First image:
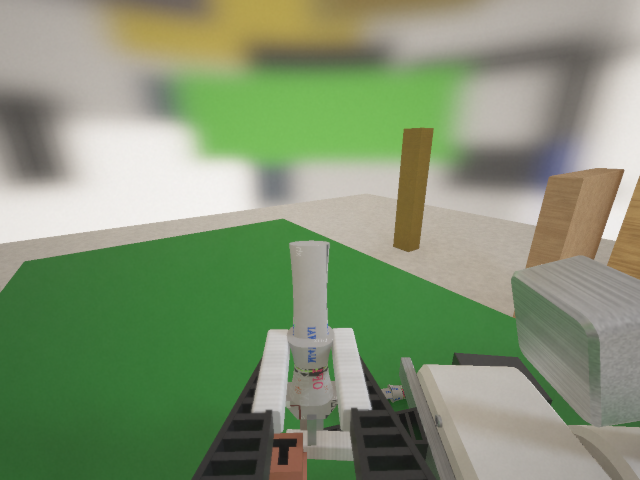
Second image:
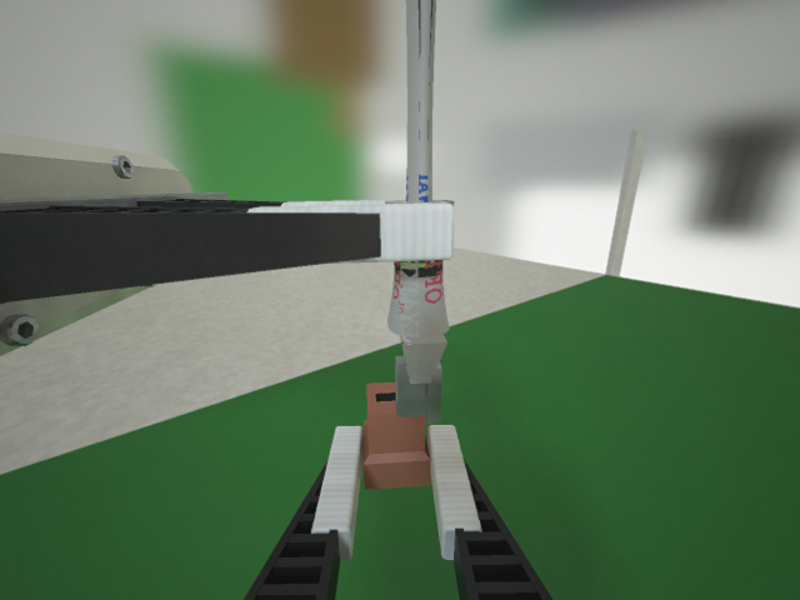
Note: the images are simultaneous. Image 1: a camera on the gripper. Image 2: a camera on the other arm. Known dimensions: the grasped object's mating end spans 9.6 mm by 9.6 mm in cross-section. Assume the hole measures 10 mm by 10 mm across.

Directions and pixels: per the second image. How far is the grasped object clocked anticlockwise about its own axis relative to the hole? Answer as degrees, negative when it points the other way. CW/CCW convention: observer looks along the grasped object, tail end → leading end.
0.0
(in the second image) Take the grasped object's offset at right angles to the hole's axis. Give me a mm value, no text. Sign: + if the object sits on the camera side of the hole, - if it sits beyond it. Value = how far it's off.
10.7
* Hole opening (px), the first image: [283, 451]
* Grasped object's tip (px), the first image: [311, 434]
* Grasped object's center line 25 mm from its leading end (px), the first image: [311, 386]
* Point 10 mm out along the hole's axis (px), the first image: [282, 433]
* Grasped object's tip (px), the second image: [416, 412]
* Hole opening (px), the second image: [394, 396]
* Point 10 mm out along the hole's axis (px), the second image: [393, 363]
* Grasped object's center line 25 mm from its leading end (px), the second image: [417, 314]
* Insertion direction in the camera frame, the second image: [0.01, 0.95, 0.30]
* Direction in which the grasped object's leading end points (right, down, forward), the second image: [0.01, 0.95, 0.31]
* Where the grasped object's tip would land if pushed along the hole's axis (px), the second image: [416, 421]
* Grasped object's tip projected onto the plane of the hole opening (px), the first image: [312, 439]
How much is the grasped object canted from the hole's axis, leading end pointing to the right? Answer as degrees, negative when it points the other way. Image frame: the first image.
0.0
